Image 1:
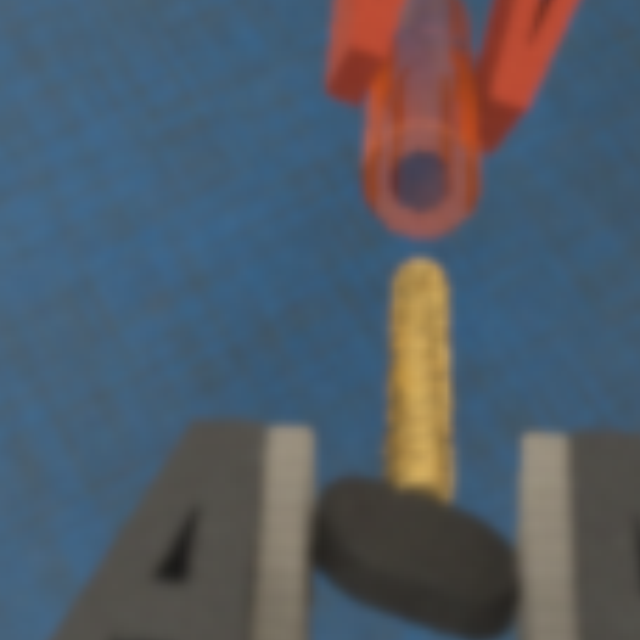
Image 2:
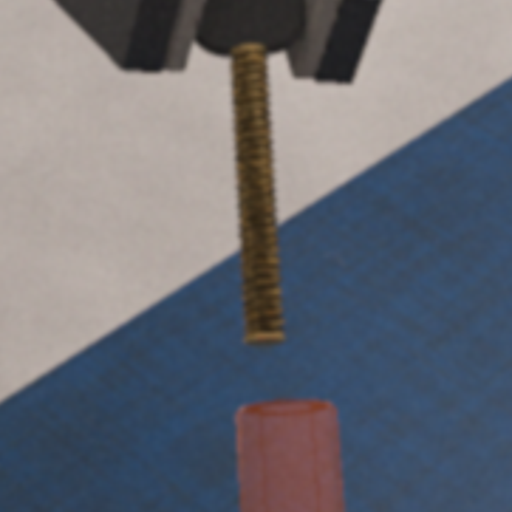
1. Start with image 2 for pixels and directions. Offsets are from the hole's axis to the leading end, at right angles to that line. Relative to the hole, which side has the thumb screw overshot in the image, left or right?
Left
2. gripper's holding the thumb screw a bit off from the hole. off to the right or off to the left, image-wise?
to the left
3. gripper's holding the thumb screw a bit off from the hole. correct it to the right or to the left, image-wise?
to the right
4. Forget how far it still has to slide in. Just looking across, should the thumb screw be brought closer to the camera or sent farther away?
closer
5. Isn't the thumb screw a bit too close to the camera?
No
